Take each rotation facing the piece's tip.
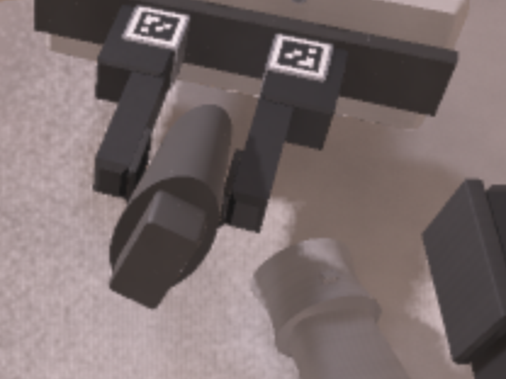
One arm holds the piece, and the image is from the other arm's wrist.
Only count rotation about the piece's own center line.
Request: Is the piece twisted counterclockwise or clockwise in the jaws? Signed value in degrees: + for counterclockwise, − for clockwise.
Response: -15
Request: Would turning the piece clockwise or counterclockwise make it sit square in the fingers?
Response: Counterclockwise
